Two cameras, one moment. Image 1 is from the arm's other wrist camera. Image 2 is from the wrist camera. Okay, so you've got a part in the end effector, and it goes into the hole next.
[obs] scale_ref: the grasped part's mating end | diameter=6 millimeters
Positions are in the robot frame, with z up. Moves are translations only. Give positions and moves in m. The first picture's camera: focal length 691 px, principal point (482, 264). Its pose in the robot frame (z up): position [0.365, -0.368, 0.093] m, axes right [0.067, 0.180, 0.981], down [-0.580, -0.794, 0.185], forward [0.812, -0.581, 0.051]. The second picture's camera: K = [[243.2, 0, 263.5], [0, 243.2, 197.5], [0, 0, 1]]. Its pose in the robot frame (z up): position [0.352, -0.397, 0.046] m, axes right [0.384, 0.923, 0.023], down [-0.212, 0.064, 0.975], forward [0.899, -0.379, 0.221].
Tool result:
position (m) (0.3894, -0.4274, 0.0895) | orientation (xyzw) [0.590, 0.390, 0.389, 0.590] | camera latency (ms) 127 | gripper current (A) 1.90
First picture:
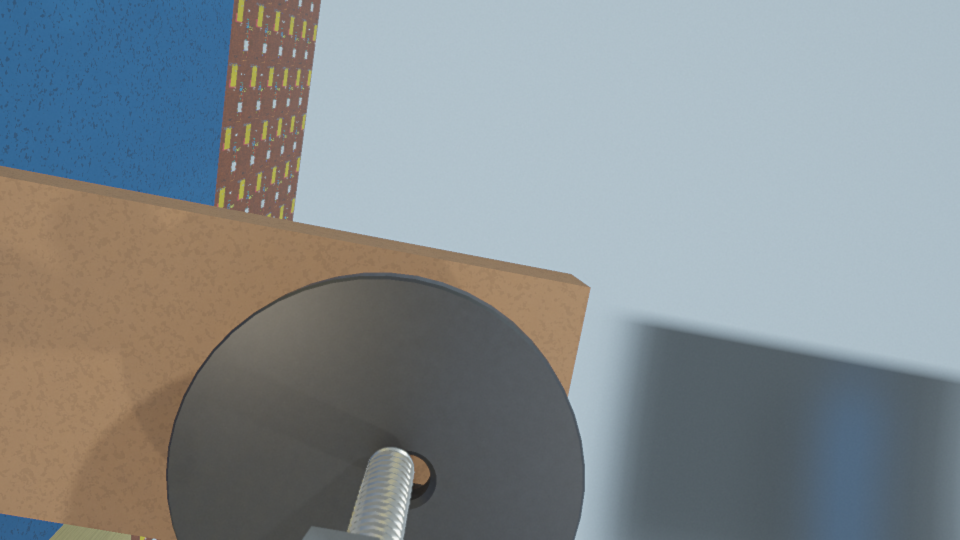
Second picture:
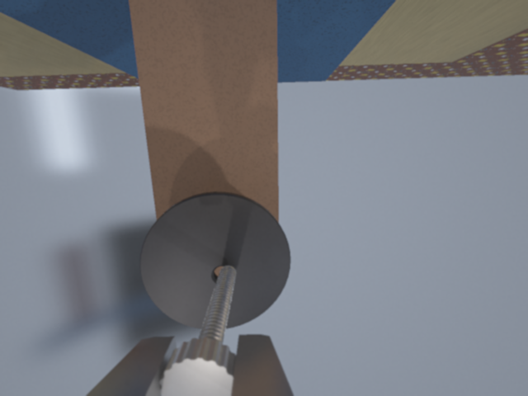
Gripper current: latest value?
1.90 A
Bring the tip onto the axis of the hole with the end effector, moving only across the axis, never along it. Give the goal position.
(0.3882, -0.4294, 0.0916)
